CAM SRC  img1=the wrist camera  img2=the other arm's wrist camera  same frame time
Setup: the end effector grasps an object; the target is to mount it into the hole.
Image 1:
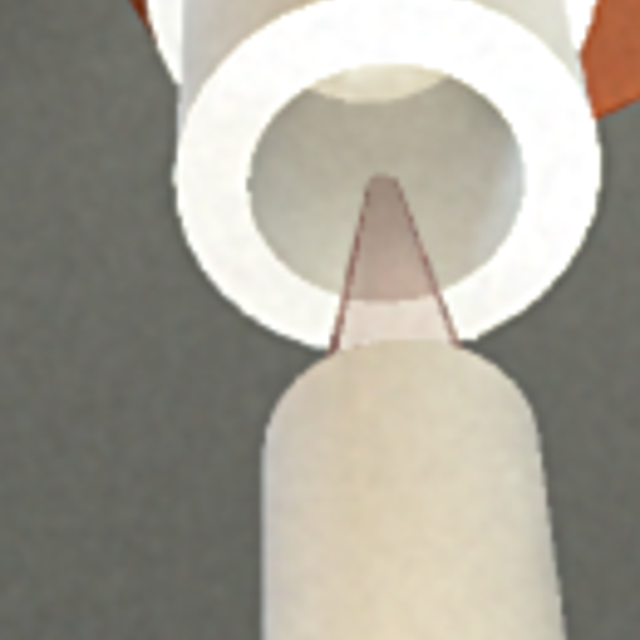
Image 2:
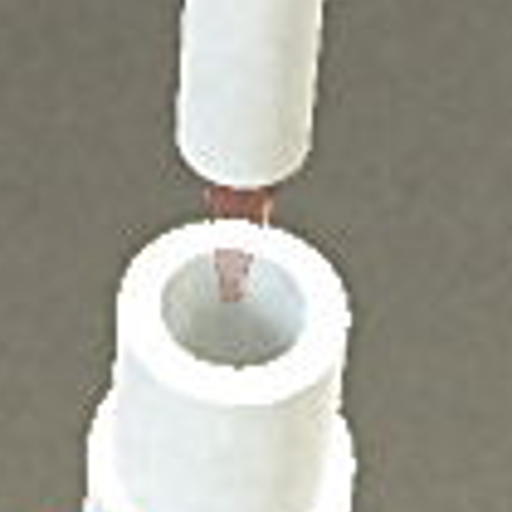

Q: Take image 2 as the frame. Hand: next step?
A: It's lined up and straight, so guide it straight in.
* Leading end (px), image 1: [383, 187]
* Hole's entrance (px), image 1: [386, 185]
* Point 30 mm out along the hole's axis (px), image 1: [418, 575]
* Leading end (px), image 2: [230, 296]
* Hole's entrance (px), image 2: [233, 308]
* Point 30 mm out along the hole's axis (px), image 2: [253, 79]
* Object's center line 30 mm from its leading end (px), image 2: [248, 67]
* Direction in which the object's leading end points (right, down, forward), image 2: [-0.01, 0.78, 0.63]
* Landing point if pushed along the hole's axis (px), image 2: [230, 304]
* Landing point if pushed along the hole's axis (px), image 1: [382, 176]
